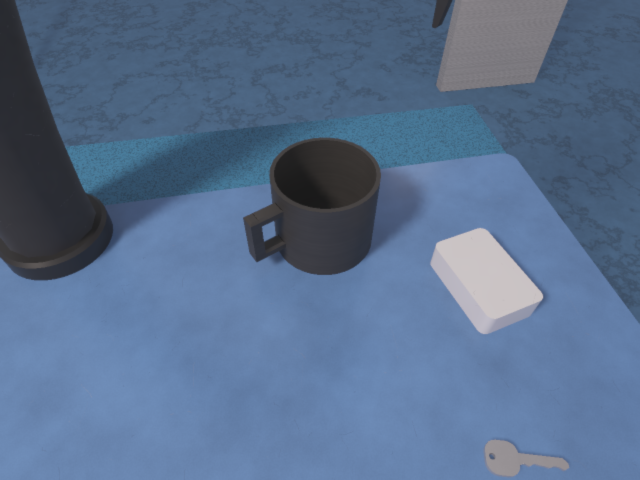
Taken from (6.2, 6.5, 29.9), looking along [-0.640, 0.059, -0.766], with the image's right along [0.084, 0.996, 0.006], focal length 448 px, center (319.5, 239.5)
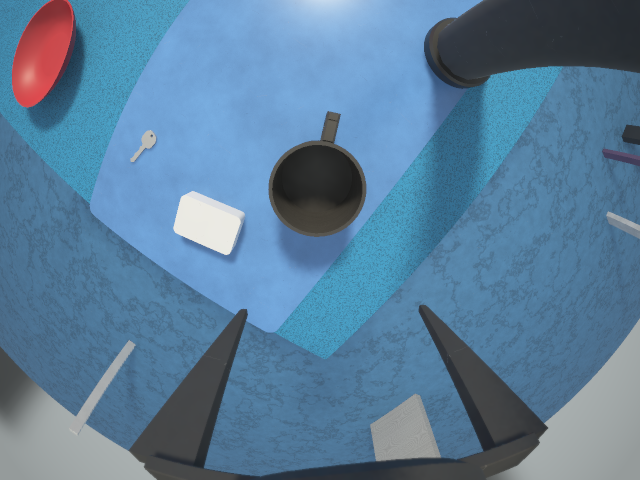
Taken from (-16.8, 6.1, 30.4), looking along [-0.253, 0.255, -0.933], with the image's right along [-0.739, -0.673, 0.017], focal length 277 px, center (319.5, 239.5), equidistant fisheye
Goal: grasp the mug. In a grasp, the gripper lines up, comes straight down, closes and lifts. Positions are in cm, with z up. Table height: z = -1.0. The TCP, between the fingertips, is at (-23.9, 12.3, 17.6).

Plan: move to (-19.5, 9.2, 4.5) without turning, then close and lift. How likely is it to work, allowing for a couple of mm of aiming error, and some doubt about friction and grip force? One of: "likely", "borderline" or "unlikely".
likely

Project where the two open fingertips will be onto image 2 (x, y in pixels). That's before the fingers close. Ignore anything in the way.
(261, 183) and (367, 182)

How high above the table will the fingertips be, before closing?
5.5 cm

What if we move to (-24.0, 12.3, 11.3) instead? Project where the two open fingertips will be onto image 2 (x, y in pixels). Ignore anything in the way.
(266, 265) and (394, 263)

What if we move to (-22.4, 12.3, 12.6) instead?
(246, 259) and (385, 258)
